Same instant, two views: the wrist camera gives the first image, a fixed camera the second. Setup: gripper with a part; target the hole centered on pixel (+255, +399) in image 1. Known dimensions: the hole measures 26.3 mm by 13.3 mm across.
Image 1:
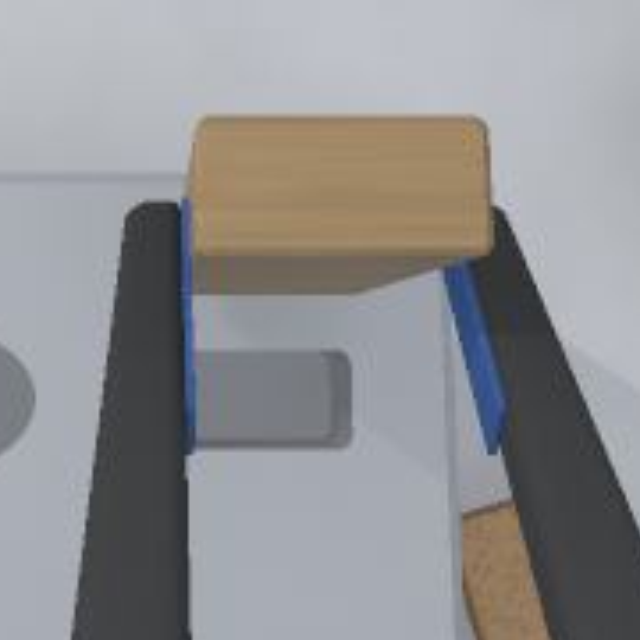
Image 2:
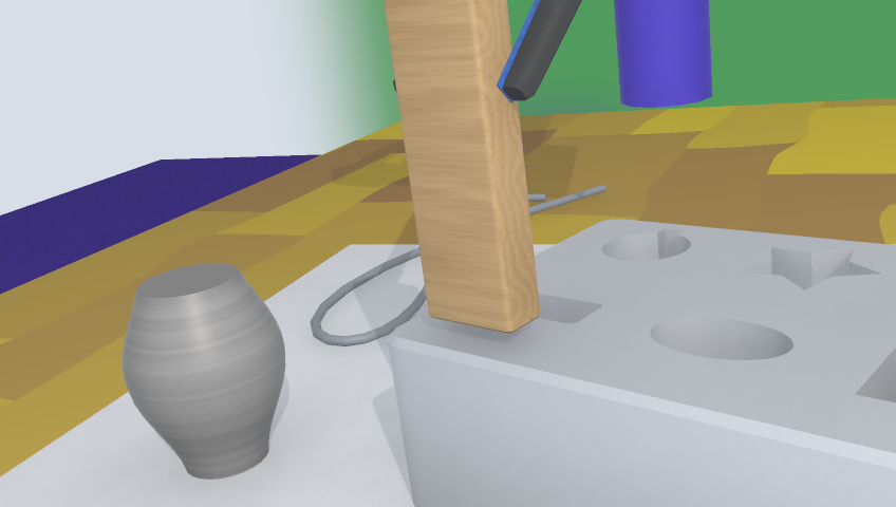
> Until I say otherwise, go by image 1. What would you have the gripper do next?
Move the part 2.1 mm left and 19.8 mm down in the image. Then slide it straight in.
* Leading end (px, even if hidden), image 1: (271, 251)
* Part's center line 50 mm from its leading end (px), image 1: (312, 213)
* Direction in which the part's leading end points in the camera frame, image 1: [0.00, 0.20, 0.98]
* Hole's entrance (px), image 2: (544, 306)
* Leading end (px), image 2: (483, 317)
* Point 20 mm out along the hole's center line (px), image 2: (535, 227)
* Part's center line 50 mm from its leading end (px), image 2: (456, 99)
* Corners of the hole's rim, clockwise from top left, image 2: (485, 308), (517, 290), (605, 304), (573, 324)
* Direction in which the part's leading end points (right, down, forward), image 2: [0.13, 0.95, 0.30]
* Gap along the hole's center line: 4.4 mm
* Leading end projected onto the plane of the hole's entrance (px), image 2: (486, 334)
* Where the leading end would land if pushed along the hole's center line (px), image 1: (268, 253)
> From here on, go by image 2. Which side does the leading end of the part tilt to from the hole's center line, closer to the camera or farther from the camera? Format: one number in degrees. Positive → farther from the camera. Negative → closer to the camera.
0
